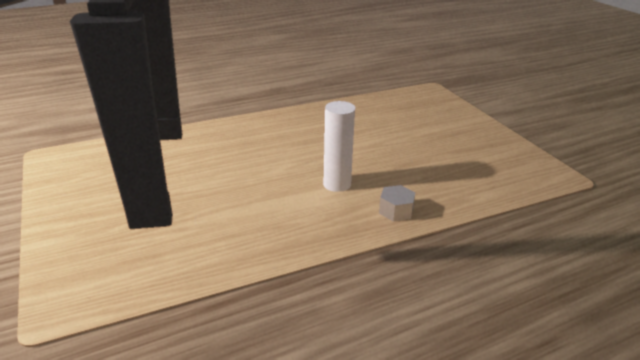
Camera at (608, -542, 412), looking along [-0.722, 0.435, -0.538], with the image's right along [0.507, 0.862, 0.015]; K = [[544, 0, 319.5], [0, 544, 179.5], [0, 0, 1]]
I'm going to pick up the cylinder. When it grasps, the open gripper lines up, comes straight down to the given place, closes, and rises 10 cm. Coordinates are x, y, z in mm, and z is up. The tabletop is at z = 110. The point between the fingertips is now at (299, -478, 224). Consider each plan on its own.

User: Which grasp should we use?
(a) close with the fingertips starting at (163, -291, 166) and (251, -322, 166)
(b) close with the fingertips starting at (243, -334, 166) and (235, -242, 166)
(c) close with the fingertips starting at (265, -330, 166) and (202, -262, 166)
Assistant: (c)

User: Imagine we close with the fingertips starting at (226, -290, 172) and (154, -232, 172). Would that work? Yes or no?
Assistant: No

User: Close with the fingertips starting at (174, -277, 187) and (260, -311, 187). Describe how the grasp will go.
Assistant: It's held firmly, and lifts cleanly.

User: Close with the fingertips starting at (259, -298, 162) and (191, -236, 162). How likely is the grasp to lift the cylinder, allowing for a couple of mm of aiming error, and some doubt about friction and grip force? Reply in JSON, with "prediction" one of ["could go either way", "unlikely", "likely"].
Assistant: {"prediction": "could go either way"}

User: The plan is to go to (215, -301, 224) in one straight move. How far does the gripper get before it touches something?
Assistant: All the way

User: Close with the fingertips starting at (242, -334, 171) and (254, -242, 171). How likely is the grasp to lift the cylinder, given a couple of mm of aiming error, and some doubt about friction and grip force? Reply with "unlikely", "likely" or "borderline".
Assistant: unlikely

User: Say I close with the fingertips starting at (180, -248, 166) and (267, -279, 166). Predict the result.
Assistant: It slips out as the fingers close.

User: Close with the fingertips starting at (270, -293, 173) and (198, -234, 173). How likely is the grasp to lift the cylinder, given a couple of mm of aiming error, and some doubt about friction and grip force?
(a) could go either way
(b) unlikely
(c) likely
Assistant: b
